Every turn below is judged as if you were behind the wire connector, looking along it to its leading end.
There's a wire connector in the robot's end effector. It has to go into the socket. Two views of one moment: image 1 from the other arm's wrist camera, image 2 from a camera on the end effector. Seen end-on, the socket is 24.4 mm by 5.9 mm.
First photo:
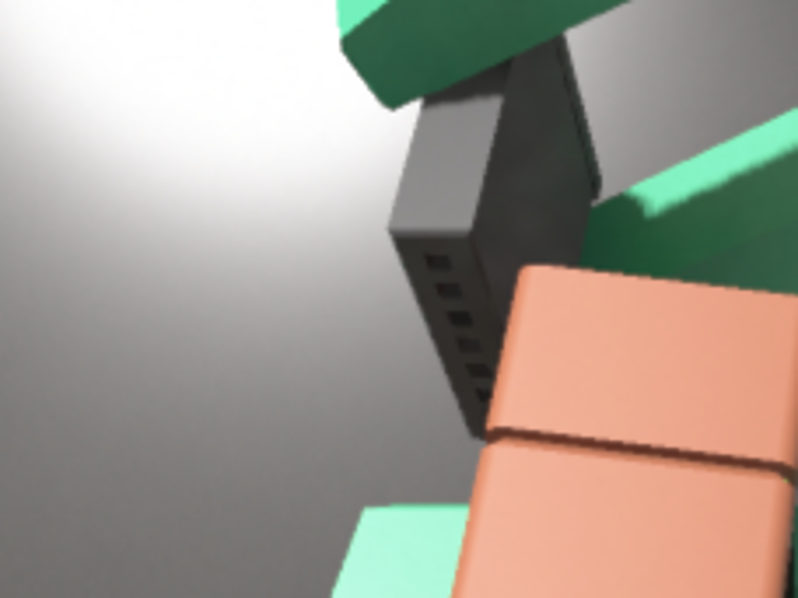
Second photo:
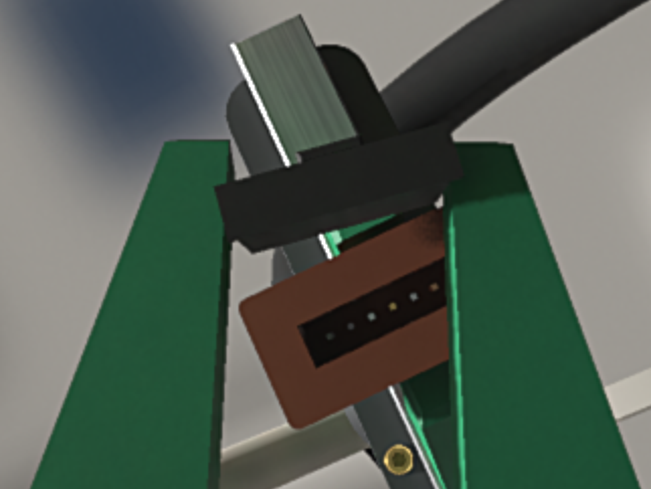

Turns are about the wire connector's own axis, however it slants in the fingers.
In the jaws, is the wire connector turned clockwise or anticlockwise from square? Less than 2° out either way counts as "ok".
Anticlockwise
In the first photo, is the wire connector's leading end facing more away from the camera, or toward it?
Toward
